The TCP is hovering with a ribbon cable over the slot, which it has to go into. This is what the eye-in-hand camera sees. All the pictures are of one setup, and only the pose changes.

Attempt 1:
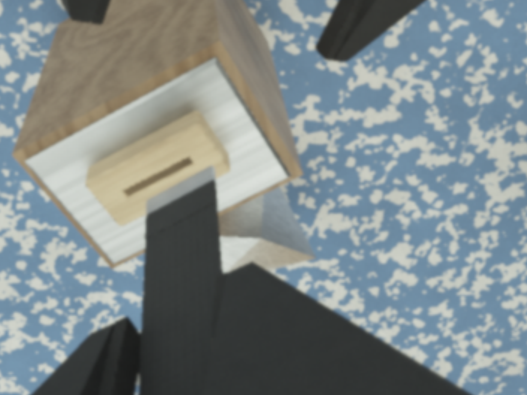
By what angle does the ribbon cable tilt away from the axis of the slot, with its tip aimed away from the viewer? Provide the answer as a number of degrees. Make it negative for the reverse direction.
-2
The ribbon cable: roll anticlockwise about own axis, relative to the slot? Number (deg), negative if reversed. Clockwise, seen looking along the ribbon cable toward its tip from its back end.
2
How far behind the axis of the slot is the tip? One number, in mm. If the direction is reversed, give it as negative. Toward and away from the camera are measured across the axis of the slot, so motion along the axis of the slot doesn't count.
-4.1
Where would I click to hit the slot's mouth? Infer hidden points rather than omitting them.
[157, 177]

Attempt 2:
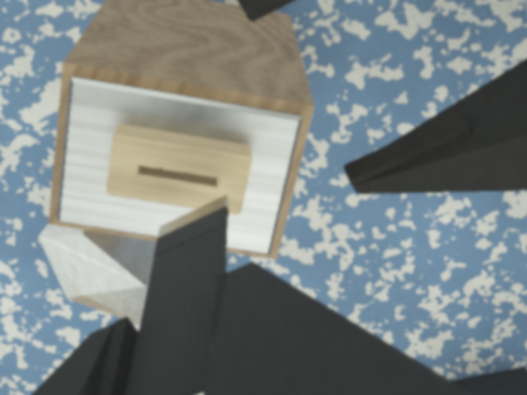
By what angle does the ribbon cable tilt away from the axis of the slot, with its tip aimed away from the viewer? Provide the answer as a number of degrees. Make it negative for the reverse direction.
2
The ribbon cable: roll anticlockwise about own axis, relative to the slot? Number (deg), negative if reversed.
38
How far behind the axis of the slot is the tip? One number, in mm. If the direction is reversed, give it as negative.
4.4
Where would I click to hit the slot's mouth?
[178, 177]

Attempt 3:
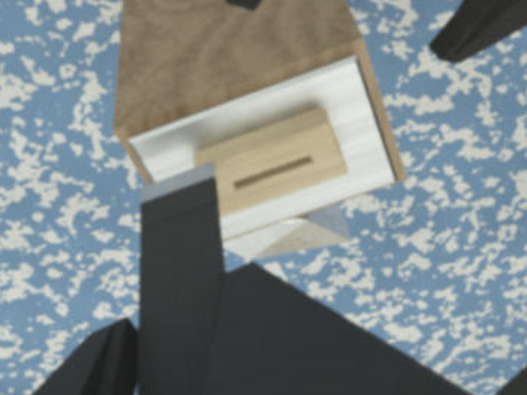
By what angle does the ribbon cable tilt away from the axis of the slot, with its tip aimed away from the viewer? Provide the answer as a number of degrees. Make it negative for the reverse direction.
0
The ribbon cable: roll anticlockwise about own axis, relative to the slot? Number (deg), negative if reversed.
1
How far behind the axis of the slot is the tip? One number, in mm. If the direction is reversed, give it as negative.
-2.1
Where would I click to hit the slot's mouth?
[272, 173]

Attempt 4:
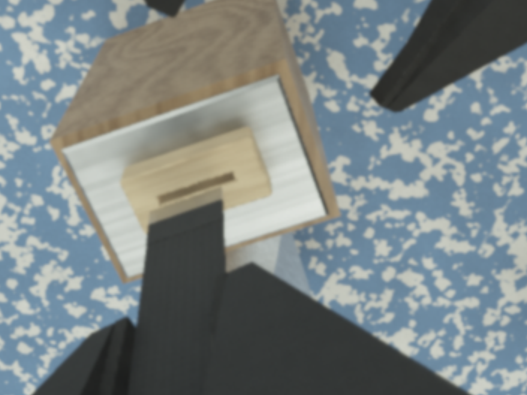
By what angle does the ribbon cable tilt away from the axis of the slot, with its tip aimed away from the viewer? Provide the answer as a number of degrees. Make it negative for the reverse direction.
-2
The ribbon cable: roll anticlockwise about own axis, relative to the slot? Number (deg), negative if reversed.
1
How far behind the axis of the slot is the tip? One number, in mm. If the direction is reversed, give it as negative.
1.3
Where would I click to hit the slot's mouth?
[196, 188]

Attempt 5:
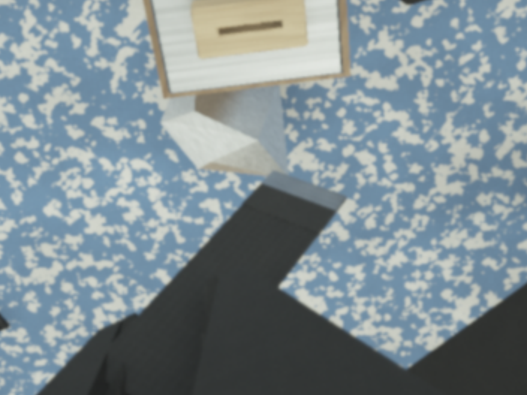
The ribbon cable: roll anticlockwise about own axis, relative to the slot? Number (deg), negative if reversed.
-8
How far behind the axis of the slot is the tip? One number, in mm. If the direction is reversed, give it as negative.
6.9
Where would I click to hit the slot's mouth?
[250, 28]
